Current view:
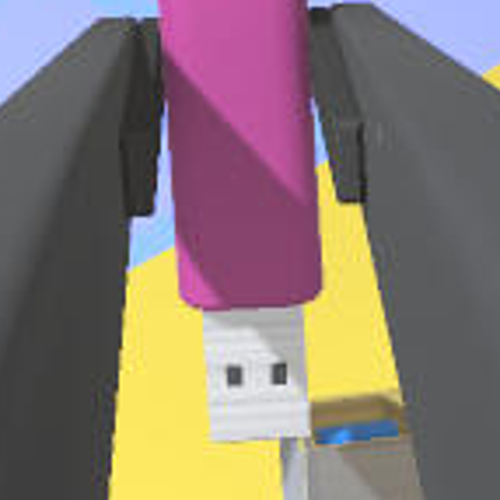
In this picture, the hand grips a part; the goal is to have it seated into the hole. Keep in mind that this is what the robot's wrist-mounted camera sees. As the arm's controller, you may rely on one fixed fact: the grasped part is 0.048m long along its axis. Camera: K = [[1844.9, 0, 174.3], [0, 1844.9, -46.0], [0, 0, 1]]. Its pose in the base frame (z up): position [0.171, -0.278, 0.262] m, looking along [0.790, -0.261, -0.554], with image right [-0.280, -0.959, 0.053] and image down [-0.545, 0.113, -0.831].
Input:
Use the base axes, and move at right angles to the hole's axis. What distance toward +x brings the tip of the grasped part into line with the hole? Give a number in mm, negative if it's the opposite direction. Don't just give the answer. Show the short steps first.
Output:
Move to the right ≈ 7.9 mm, along [-0.29, -0.95, 0.13]
Move away from the viewer ≈ 0.0 mm, along [0.86, -0.32, -0.40]
x: 7.9 × -0.29 + 0.0 × 0.86 = -2.3 mm
So: -2.3

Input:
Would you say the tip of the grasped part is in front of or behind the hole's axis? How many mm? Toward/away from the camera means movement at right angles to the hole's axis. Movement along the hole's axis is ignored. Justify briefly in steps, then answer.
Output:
Leading end at [259, 422], hole at [356, 420]
Gap along the axis ≈ 0.2 mm
Pushed straight in, it lands at [259, 424]
Its miss has a component of 0.2 px away from the viewer
Scale that way ≈ 5.22 px/mm
Offset = 0.2 / 5.22 = 0.0 mm
So: 0.0 mm

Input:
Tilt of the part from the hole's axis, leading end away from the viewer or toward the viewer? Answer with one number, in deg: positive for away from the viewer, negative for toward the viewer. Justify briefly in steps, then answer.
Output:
If it were straight, the part would be seen about 66° from end-on
It's seen about 66° from end-on
Its back end leans 66 - 66 = 0°
So: 0

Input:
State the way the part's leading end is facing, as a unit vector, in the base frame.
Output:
[-0.42, 0.00, -0.91]

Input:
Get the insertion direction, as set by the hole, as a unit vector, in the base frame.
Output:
[-0.42, 0.00, -0.91]

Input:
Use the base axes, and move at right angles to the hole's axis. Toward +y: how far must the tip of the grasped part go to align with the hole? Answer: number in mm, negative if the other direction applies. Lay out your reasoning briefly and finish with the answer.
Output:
Move to the right ≈ 7.9 mm, along [-0.29, -0.95, 0.13]
Move away from the viewer ≈ 0.0 mm, along [0.86, -0.32, -0.40]
y: 7.9 × -0.95 + 0.0 × -0.32 = -7.5 mm
So: -7.5

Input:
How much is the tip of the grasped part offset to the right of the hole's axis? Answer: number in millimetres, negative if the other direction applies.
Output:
-7.9

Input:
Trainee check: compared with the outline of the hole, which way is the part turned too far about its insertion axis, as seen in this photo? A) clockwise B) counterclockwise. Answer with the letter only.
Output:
A

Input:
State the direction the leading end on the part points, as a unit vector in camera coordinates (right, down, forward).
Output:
[0.07, 0.98, 0.17]

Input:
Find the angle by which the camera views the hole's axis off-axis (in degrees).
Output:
66°
